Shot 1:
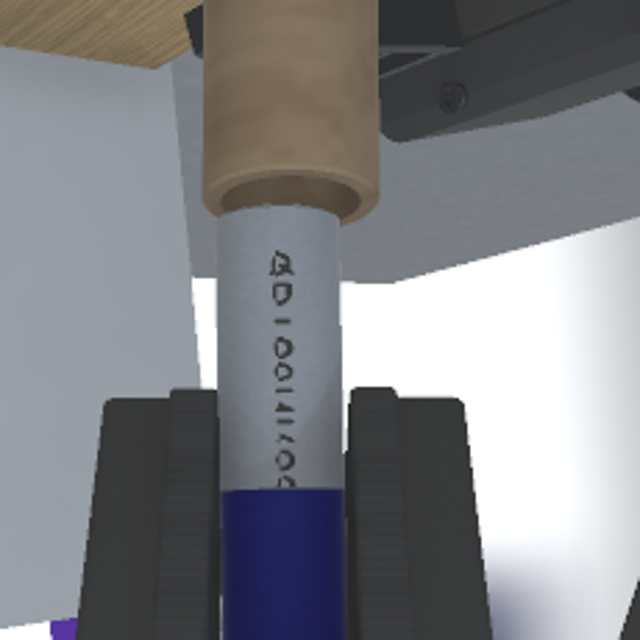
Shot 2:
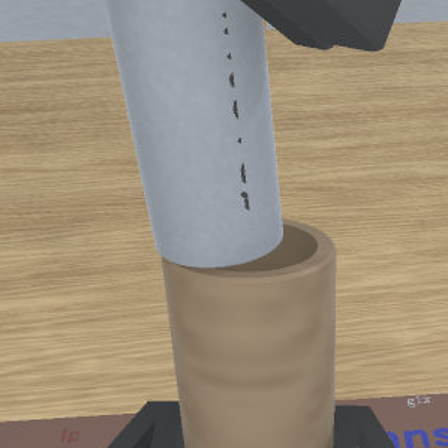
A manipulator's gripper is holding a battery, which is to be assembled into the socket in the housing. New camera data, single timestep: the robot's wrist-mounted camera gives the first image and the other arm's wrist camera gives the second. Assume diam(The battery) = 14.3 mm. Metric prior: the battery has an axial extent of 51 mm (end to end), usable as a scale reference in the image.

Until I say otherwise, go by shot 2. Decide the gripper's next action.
Tilt the battery's tail end 3.7 degrees right and 4.7 degrees away from the camera, pivoting on its tip. Shift the battery 3.2 mm right and 0.6 mm away from the camera. Then push it straight in.
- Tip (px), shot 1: (276,219)
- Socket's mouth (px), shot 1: (290,203)
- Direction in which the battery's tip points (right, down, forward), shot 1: [-0.02, -1.00, 0.01]
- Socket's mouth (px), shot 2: (249,244)
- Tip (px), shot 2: (220,240)
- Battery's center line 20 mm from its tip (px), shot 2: (191,46)
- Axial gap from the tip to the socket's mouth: 0.8 mm
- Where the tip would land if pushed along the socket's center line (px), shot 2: (220,247)
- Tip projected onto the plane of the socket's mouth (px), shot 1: (276,212)
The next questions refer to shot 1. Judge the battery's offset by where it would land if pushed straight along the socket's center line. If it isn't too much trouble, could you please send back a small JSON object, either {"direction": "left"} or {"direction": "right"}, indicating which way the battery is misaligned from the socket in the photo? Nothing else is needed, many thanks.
{"direction": "left"}
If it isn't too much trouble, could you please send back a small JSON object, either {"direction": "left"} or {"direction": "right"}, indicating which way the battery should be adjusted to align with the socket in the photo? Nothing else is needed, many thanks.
{"direction": "right"}
